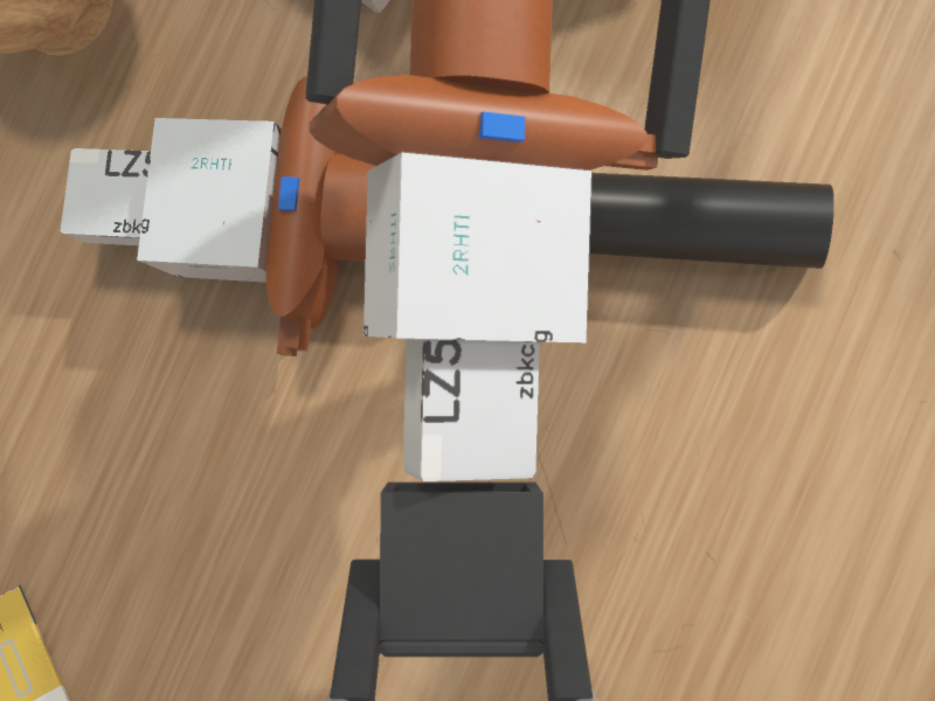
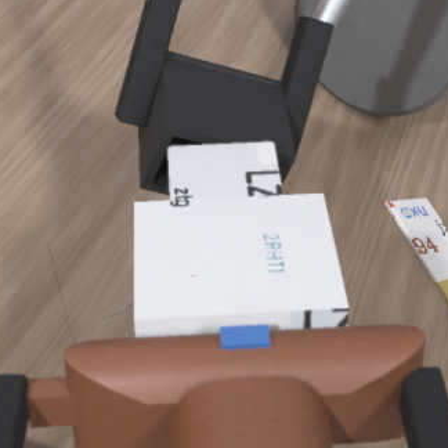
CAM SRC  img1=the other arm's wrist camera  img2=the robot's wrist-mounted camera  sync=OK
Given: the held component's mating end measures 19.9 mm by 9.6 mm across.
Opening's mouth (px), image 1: [461, 487]
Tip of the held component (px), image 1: [468, 475]
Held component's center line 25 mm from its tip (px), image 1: [472, 324]
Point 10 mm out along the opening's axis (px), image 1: [462, 428]
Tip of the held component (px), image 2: [221, 163]
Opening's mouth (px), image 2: [217, 173]
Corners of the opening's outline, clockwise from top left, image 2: [172, 135], [283, 163], [259, 209], [151, 183]
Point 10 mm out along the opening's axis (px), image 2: [221, 208]
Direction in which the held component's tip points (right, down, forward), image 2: [-0.06, -0.56, 0.82]
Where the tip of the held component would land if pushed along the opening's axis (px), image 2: [220, 155]
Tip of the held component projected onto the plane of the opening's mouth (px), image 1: [468, 490]
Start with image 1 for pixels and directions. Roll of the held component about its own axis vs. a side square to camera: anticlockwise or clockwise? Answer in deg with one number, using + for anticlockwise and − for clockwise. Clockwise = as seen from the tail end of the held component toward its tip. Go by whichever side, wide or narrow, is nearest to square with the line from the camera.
22
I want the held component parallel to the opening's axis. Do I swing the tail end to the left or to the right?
Left
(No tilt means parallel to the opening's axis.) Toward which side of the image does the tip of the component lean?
Left
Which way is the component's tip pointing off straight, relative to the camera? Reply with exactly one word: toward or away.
away
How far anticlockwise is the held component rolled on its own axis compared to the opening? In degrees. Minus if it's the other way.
21
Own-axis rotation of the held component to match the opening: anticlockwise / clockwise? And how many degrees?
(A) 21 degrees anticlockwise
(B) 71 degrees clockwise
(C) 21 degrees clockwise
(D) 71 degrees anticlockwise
C
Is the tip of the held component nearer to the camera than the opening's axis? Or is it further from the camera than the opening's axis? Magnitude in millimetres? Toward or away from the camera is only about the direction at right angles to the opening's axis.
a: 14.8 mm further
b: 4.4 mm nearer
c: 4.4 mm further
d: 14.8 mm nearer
b
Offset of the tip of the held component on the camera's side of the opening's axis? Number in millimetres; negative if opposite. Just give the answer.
4.4
